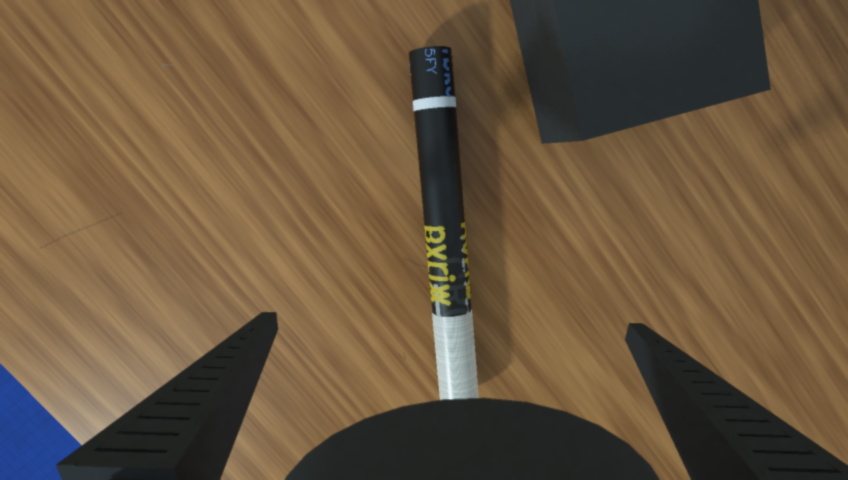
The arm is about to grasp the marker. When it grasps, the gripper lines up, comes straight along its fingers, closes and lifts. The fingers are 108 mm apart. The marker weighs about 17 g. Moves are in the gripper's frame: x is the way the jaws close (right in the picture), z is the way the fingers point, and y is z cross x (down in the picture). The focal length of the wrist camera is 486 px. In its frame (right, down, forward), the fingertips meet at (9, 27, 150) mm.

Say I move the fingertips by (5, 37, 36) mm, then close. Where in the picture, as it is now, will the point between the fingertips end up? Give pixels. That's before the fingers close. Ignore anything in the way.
(455, 349)

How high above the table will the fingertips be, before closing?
9 mm

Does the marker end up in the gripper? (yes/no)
yes
